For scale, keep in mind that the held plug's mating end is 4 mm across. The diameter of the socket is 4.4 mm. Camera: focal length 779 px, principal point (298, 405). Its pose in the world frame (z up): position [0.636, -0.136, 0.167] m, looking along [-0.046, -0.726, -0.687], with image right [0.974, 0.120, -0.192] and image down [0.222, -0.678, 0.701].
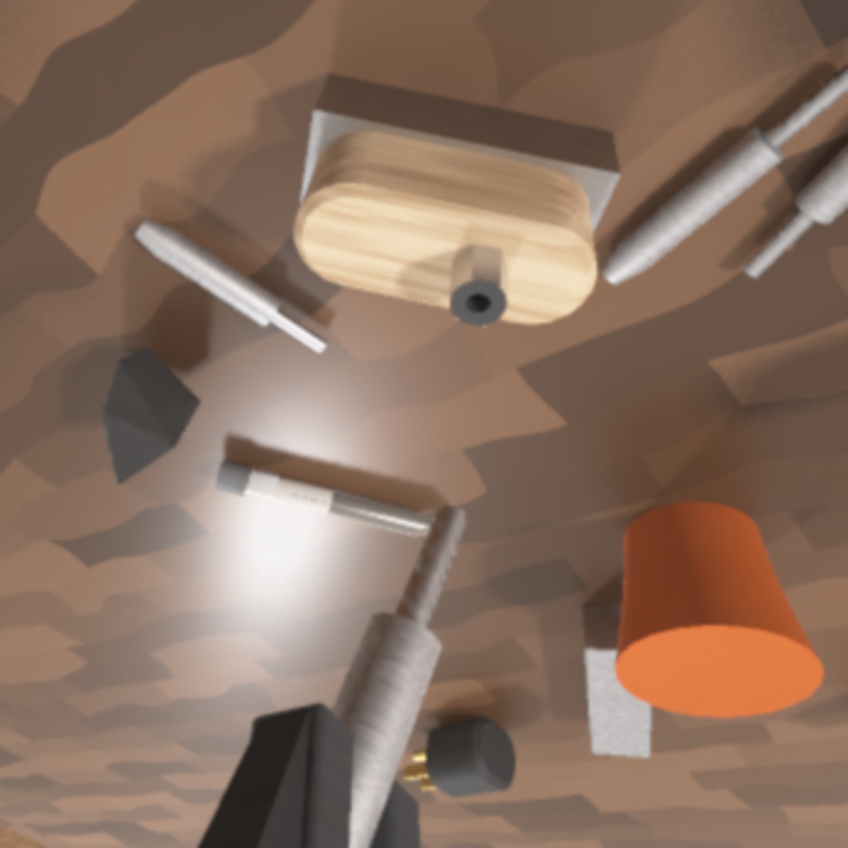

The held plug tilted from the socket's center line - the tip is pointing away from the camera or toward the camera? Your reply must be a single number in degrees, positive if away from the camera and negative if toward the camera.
-4
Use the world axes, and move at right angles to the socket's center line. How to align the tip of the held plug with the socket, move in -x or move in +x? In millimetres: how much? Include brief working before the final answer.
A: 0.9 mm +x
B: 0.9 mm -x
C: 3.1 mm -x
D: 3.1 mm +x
Move right ≈ 1.7 mm, along [0.97, 0.23, 0.00]
Move away from the camera ≈ 6.4 mm, along [0.23, -0.97, 0.00]
x: 1.7 × 0.97 + 6.4 × 0.23 = 3.1 mm
Final answer: D
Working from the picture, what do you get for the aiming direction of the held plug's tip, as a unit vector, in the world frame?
[0.23, 0.13, -0.96]
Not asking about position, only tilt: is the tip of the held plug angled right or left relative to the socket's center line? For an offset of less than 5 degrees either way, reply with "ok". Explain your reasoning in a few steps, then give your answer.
Tip at (454, 511)
30 mm back along its center line: (366, 732)
If it were straight, that would be at (437, 745)
The difference has a component of 73.9 px left
At about 9.74 px/mm, that's 73.9 / 9.74 = 7.6 mm
Its rear end leans asin(7.6 / 30) = 15° that way, so its tip points right
Final answer: Right
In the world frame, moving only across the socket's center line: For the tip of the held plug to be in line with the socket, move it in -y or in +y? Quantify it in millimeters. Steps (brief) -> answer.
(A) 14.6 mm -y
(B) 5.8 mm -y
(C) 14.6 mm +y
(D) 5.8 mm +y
Move right ≈ 1.7 mm, along [0.97, 0.23, 0.00]
Move away from the camera ≈ 6.4 mm, along [0.23, -0.97, 0.00]
y: 1.7 × 0.23 + 6.4 × -0.97 = -5.8 mm
Final answer: B
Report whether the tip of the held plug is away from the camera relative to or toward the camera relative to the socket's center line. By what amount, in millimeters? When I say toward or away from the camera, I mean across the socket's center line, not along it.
Toward, 6.4 mm
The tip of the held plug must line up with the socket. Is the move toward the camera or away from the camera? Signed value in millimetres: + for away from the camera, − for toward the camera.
6.4
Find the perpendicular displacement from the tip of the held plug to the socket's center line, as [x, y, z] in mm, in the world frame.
[3.1, -5.9, 0.0]
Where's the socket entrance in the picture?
(478, 303)
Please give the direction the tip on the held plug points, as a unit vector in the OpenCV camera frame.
[0.42, -0.71, 0.56]
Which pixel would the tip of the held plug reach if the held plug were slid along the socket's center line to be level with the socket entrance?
(470, 273)
